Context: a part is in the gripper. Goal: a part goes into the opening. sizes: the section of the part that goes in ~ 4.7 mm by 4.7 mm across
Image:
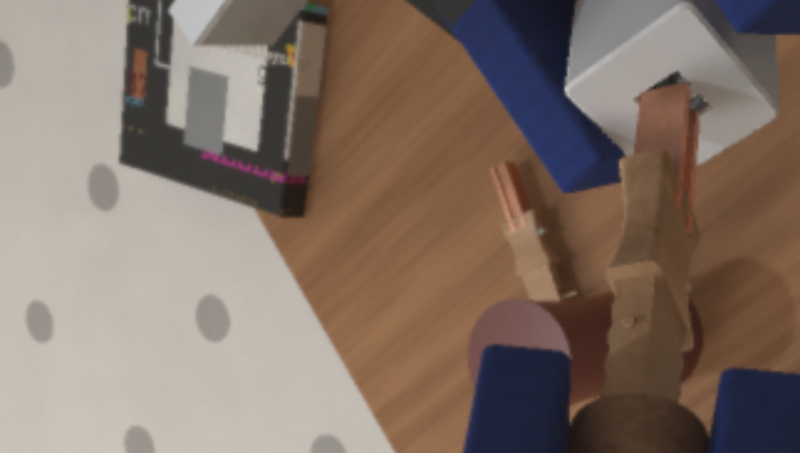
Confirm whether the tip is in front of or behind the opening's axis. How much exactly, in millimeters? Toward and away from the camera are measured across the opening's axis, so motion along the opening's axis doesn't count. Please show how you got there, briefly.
Tip at x=670, y=104, opening at x=672, y=103
Gap along the axis ≈ 0.3 mm
Pushed straight in, it lands at x=670, y=103
Its miss has a component of 0.5 px toward the viewer
Scale that way ≈ 8.61 px/mm
Offset = 0.5 / 8.61 = 0.1 mm
Answer: In front, 0.1 mm

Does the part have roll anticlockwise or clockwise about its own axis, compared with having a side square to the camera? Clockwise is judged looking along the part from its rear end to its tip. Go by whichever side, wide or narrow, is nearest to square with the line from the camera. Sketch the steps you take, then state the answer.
Across its tip, its midline runs from x=648, y=110 to x=693, y=99
Square to the camera, that would run from x=647, y=102 to x=694, y=107
So it's rolled about 22° anticlockwise
Answer: Anticlockwise

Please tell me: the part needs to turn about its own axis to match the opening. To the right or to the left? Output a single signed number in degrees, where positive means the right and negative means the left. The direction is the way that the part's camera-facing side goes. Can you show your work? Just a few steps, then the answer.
Across its tip, its midline runs from x=648, y=110 to x=693, y=99
Matched to the opening, that would run from x=652, y=116 to x=689, y=93
So it's rolled about 21° to the right
Answer: -21

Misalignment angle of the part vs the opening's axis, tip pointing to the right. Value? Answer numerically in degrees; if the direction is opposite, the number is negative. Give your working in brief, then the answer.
Tip at x=670, y=104
30 mm back along its center line: x=648, y=337
If it were straight, that would be at x=662, y=330
The difference has a component of 13.5 px to the left
At about 11.88 px/mm, that's 13.5 / 11.88 = 1.1 mm
Its rear end leans asin(1.1 / 30) = 2° that way, so its tip points to the right
Answer: 2
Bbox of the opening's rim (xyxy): [638, 75, 706, 130]
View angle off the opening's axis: 37°
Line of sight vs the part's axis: 38°
